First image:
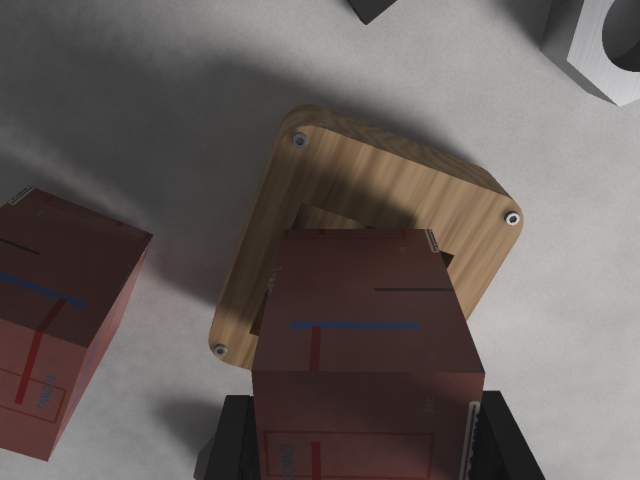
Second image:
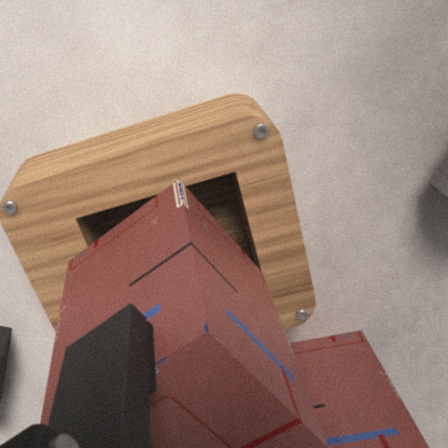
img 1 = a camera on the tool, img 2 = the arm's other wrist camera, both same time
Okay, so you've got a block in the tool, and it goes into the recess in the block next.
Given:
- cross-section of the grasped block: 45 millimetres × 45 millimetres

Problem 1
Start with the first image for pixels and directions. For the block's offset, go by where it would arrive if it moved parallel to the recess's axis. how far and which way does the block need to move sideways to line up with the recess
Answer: 2.5 mm left
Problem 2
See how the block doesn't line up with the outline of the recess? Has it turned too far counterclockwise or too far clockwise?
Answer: counterclockwise
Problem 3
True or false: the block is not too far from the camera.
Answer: True
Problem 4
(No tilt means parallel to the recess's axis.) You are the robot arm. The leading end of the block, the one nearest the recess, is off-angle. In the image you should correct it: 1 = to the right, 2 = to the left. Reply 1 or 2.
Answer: 2
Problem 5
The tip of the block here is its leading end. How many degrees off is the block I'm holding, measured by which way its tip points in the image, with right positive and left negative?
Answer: 3°
